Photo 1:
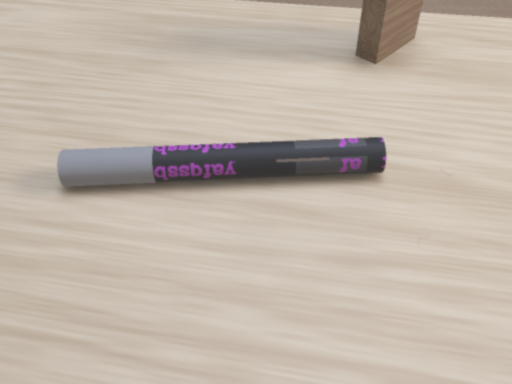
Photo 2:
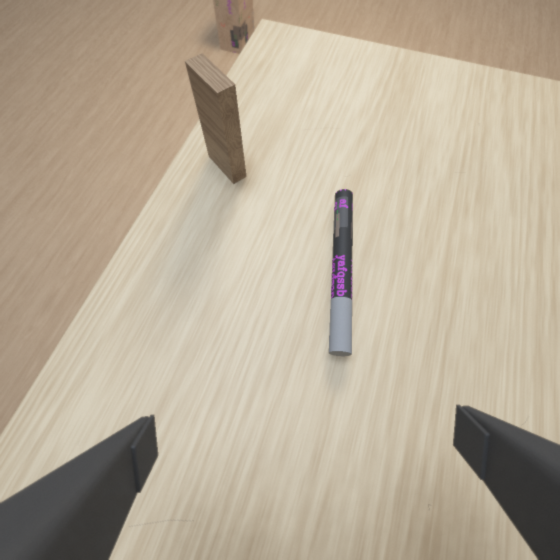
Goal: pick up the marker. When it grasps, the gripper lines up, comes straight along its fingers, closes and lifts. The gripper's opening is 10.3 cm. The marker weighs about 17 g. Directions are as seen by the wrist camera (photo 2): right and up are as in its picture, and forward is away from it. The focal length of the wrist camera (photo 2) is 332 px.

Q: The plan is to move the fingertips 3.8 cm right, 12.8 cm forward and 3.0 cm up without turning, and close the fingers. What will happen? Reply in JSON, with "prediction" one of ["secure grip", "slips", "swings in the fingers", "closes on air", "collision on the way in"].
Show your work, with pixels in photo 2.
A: Open fingertips: (273, 311) and (413, 307)
Their height above the table: 1.2 cm
Way in: clear.
The fingers overlap it by 1.0 cm from their tips.
Width at the pads: 1.5 cm
Once gripped, the pads press on it about 10° from head-on.
Weight: about 17 g
Center of mass: (342, 266)
The pads can hold that.
Answer: {"prediction": "secure grip"}

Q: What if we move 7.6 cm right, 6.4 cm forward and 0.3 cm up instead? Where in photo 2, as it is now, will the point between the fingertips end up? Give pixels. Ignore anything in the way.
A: (437, 371)

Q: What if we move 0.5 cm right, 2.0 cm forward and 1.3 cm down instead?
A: (314, 439)

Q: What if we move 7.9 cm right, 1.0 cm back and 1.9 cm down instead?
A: (559, 505)

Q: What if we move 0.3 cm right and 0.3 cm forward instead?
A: (315, 426)

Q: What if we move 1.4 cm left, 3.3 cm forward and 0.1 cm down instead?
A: (268, 399)

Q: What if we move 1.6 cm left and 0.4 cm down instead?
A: (261, 441)

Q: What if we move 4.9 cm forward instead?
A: (298, 384)

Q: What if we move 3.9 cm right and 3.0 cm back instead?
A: (465, 481)
